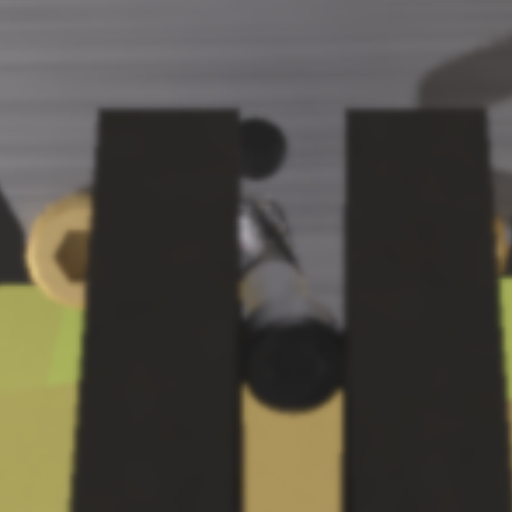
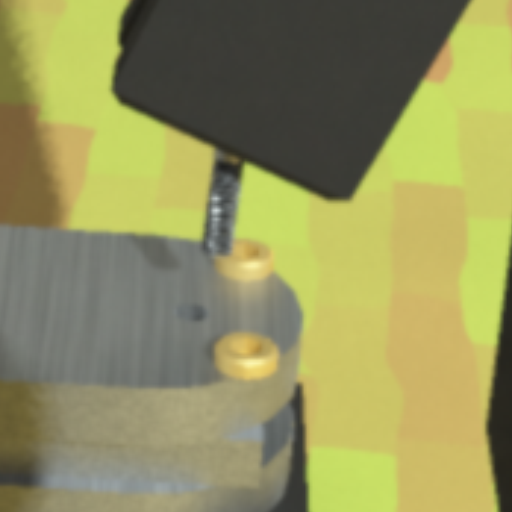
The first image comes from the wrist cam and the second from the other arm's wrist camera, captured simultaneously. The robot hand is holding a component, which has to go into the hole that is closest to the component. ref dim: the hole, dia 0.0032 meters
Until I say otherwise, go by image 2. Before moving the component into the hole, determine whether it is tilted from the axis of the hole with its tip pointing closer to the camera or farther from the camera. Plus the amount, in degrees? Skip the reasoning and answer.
closer, 6°

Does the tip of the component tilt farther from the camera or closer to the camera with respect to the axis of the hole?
closer

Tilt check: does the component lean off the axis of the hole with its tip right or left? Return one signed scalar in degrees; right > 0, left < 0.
-4

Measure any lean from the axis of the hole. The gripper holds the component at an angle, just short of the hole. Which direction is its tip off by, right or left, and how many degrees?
Left, 4 degrees
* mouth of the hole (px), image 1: (255, 149)
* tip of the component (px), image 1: (254, 221)
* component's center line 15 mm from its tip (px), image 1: (287, 337)
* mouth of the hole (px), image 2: (191, 312)
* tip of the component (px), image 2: (215, 252)
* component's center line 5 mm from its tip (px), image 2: (223, 201)
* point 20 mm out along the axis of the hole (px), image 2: (205, 116)
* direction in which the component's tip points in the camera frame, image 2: [-0.12, 0.91, 0.41]
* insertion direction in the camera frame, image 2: [-0.05, 0.86, 0.50]
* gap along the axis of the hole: 6.5 mm
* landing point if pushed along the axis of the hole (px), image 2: (211, 313)
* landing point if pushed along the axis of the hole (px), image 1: (255, 184)
